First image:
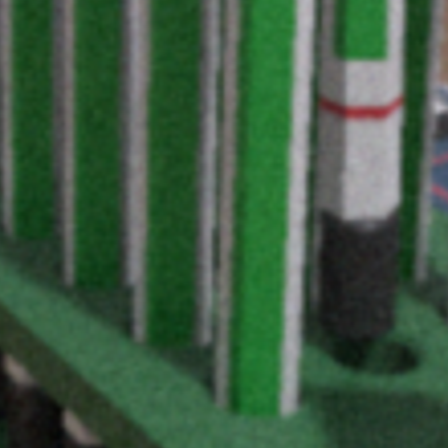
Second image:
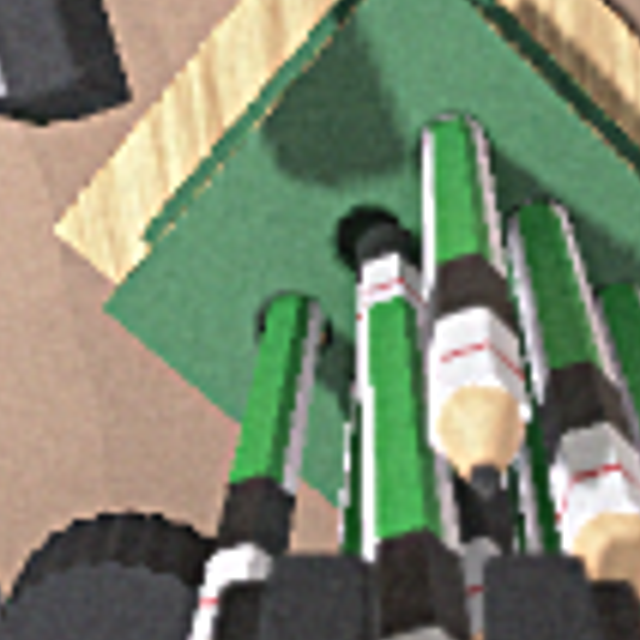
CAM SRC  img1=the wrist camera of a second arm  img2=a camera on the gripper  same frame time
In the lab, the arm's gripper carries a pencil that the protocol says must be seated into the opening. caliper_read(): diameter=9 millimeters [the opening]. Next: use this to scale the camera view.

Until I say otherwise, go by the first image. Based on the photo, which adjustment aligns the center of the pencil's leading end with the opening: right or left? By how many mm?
Right, 2.0 mm
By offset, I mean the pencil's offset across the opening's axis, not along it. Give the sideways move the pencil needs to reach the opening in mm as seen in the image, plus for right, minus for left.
+2.0 mm
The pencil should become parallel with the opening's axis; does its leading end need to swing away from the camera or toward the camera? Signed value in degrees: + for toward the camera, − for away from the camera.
0
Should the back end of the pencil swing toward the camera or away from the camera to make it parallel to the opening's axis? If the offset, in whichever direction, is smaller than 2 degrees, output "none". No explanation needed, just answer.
none
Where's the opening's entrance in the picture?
[375, 350]
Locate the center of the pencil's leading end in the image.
[357, 328]
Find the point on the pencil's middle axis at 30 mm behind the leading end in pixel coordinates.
[361, 59]
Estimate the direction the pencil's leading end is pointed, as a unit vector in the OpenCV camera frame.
[0.03, 0.96, 0.27]
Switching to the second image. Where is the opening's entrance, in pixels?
[371, 244]
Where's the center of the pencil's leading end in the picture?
[387, 254]
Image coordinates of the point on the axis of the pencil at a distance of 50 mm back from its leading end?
[398, 387]
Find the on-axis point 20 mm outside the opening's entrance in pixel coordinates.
[367, 289]
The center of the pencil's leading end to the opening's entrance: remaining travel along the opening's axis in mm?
1.8 mm
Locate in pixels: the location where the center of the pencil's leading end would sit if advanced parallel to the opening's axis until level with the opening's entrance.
[387, 250]
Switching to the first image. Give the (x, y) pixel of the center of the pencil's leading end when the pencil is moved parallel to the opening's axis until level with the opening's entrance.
[356, 343]
